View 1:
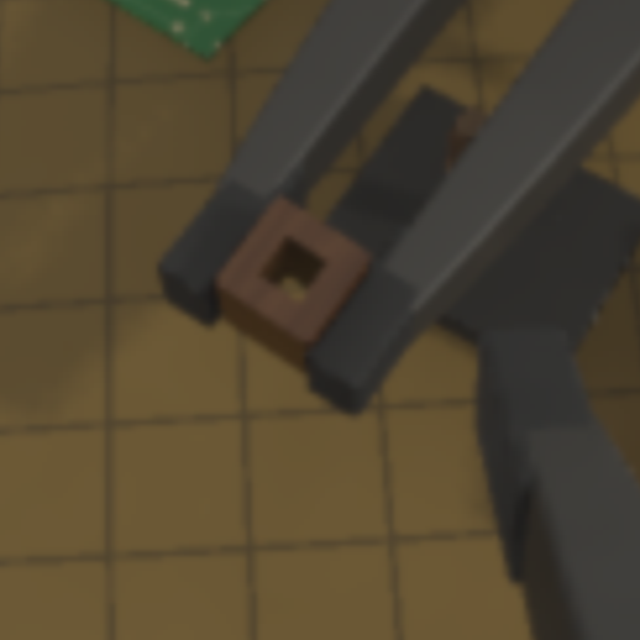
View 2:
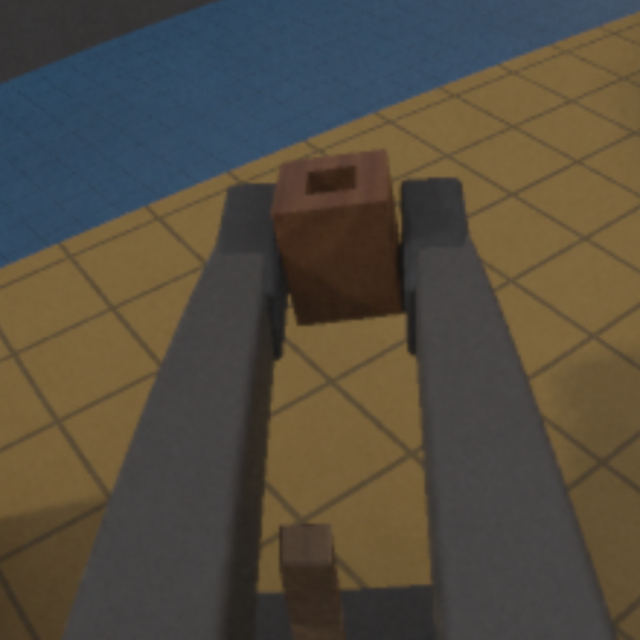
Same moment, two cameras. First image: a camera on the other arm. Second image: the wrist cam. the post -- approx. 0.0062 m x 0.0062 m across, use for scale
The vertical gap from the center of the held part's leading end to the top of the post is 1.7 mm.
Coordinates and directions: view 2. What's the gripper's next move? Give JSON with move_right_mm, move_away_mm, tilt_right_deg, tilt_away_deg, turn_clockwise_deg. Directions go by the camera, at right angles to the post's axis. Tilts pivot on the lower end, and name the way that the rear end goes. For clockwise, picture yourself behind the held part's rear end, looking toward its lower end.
{"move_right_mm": -9.4, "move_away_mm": -43.9, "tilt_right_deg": 6, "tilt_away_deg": -6, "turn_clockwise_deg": -2}
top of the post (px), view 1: (475, 123)
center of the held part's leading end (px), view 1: (293, 307)
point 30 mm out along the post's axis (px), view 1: (489, 15)
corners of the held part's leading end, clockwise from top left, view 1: (280, 239), (365, 294), (307, 377), (221, 320)
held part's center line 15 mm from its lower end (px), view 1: (293, 276)
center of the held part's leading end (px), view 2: (352, 290)
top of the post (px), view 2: (304, 542)
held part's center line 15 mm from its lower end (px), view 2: (335, 203)
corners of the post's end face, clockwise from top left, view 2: (279, 523), (330, 521), (331, 563), (278, 565)
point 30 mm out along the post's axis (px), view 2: (277, 356)
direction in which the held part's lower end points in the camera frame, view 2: [0.11, 0.86, 0.50]
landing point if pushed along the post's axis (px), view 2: (352, 299)
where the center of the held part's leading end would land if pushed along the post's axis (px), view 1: (294, 312)
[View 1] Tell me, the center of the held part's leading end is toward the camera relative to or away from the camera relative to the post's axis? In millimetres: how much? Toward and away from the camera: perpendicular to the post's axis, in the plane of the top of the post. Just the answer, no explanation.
toward, 35.3 mm
